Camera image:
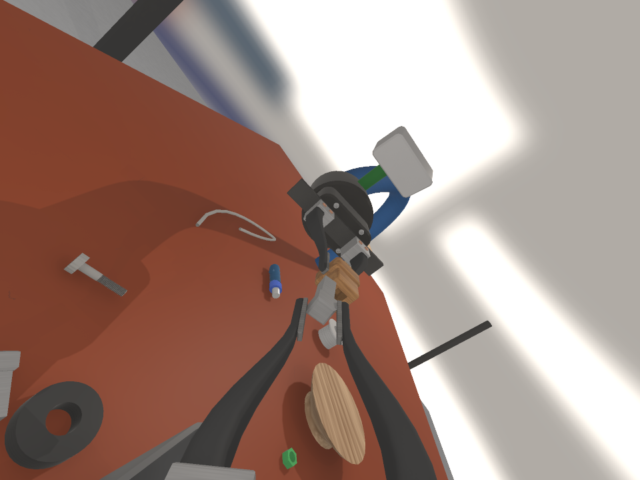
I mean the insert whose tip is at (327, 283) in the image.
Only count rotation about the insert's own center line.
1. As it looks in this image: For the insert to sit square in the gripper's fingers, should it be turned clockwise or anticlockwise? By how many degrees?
31.6° anticlockwise
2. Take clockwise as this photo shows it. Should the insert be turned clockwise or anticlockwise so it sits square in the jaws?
anticlockwise
